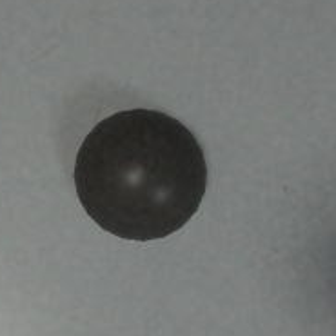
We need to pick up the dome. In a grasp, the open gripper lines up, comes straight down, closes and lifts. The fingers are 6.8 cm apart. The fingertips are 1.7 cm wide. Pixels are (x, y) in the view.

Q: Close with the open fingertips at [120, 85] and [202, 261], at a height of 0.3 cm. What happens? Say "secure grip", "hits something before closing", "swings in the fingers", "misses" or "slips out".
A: secure grip
